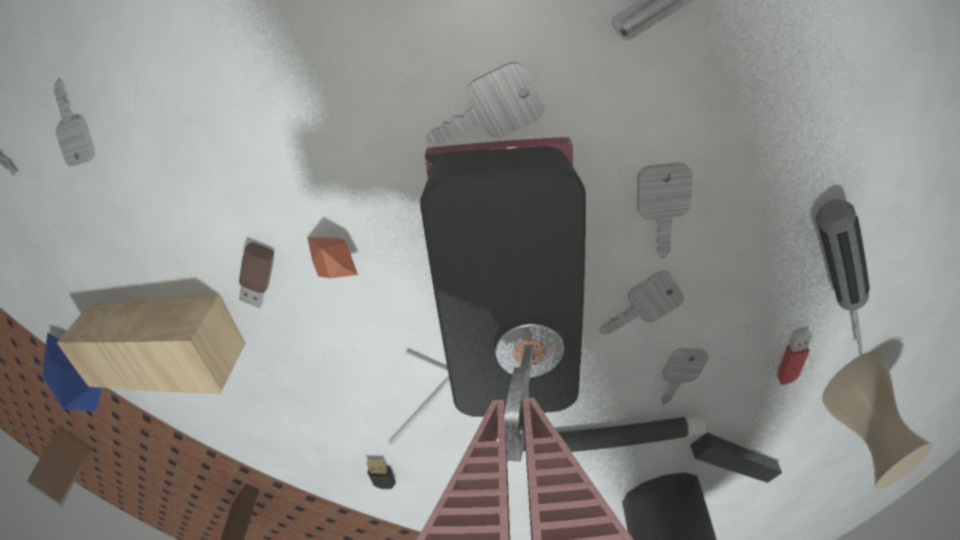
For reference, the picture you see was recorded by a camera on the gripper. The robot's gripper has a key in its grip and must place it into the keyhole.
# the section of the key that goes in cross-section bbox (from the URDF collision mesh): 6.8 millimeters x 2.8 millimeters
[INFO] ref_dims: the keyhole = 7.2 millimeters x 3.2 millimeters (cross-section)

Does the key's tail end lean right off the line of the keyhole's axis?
no

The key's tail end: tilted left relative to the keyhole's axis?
yes

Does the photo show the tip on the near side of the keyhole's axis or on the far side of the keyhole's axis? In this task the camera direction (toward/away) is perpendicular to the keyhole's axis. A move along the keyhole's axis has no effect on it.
near side

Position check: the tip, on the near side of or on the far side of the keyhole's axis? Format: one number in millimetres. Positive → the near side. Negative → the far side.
5.7

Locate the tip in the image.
(529, 347)

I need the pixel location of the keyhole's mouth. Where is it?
(529, 352)

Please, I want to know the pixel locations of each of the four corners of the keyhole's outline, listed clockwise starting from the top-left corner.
(525, 345), (534, 344), (534, 359), (525, 360)

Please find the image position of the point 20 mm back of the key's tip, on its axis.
(523, 386)

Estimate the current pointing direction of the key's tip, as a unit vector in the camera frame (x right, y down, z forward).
[0.19, -0.49, 0.85]

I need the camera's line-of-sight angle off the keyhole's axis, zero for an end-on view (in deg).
41

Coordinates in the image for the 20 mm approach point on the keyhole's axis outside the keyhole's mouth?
(534, 391)

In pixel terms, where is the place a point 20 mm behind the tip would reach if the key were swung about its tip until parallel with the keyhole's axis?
(534, 386)

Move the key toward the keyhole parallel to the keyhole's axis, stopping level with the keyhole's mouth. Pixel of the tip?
(529, 340)

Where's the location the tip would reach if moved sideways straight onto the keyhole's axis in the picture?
(530, 359)
